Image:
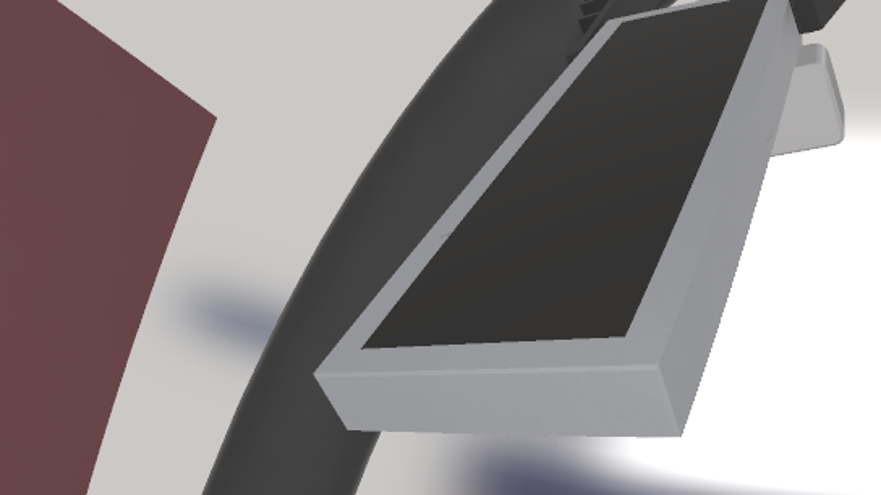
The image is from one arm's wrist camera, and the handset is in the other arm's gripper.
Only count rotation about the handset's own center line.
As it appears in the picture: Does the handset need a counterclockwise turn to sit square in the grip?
Yes
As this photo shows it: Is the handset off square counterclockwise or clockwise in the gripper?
Clockwise
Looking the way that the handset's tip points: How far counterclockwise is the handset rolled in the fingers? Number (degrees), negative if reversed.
2
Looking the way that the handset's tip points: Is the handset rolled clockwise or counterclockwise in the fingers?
Counterclockwise
